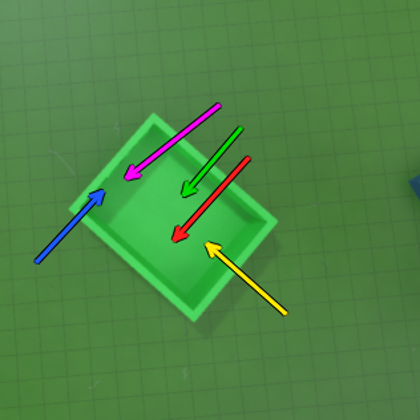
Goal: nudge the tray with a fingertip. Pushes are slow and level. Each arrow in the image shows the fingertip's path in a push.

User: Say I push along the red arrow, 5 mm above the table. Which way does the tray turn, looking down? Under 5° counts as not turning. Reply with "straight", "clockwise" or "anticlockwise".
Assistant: clockwise
